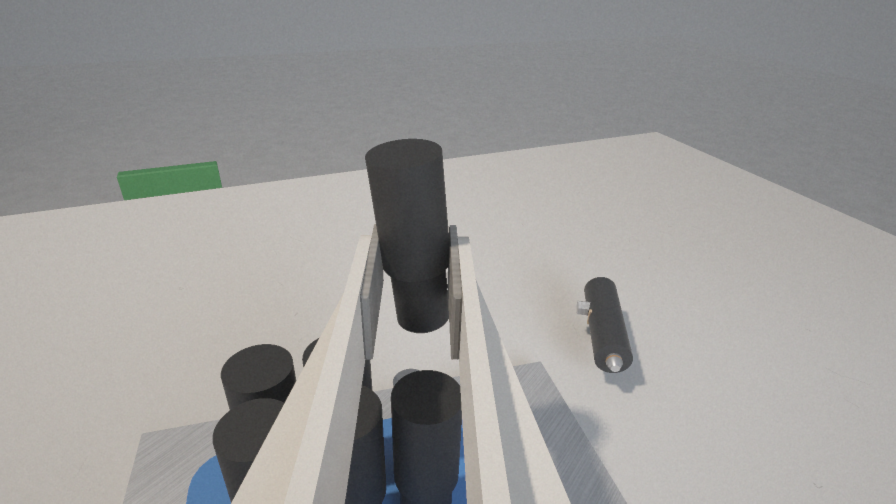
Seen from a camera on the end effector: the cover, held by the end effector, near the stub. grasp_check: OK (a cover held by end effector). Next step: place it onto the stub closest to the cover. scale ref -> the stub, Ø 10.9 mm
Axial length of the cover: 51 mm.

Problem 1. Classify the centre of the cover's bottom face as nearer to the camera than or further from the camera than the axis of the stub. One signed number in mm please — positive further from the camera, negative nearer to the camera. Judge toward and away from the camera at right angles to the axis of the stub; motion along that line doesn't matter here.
5.1

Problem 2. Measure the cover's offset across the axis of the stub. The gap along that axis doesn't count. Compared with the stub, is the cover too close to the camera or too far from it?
Too far

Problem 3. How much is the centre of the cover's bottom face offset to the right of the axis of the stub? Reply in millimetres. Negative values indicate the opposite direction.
3.9

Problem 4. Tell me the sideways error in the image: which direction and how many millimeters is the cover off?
Right, 3.9 mm

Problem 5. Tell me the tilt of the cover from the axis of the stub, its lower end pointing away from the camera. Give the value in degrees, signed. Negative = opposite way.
1

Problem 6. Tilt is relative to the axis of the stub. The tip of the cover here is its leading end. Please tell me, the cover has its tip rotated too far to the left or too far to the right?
Too far to the right.

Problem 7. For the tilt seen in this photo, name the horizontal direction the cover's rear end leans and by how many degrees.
Left, 6°
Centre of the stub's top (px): (410, 381)
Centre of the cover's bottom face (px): (423, 316)
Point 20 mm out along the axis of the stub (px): (409, 330)
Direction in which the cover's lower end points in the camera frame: [0.07, 0.84, 0.54]
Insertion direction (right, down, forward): [-0.03, 0.85, 0.52]
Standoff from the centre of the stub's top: 21.0 mm
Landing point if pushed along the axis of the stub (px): (423, 369)
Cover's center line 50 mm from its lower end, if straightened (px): (424, 154)
